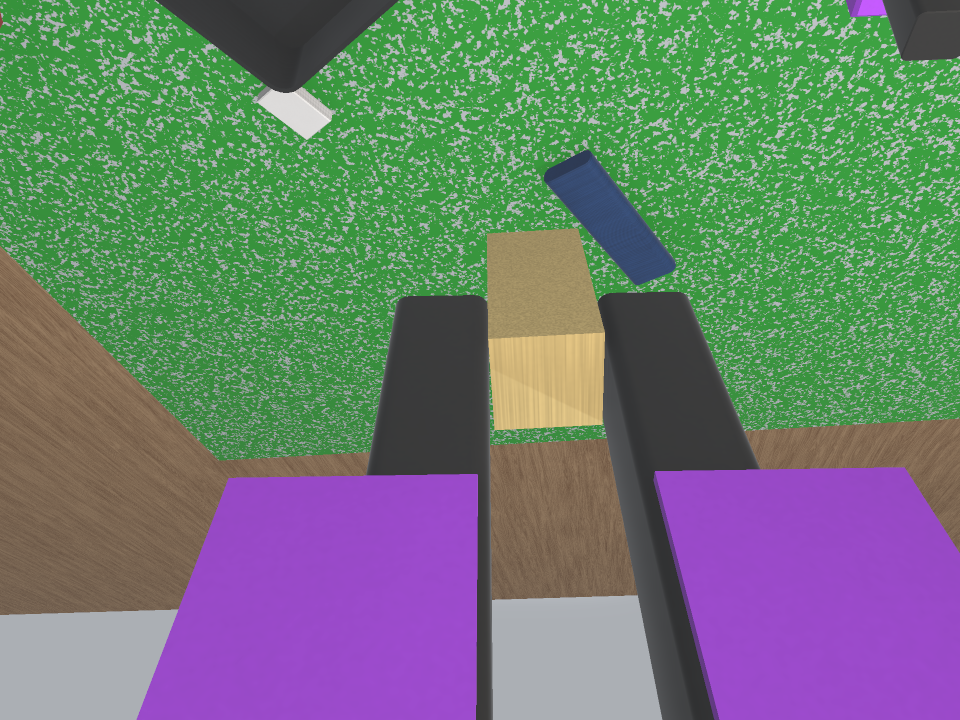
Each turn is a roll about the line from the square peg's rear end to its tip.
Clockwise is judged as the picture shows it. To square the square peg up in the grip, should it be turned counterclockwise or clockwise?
Clockwise
